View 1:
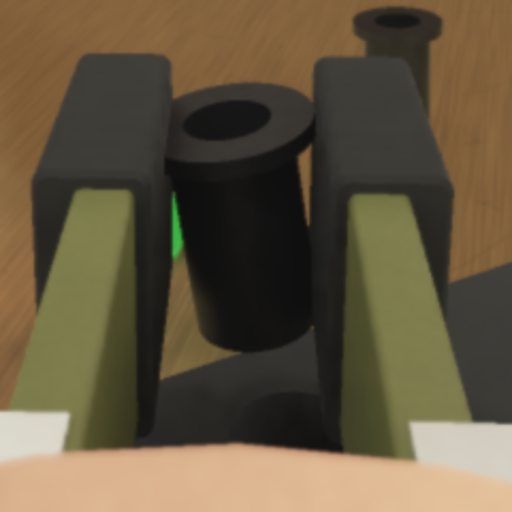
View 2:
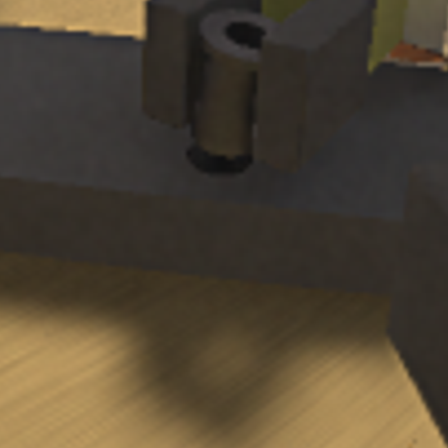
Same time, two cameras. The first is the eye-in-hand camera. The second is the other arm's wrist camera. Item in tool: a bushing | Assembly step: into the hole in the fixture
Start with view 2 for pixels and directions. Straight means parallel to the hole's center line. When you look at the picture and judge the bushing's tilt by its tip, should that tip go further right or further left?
The tip should go further right.

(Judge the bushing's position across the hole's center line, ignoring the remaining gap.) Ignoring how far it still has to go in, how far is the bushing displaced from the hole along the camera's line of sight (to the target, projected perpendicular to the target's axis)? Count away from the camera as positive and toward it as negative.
-7 mm
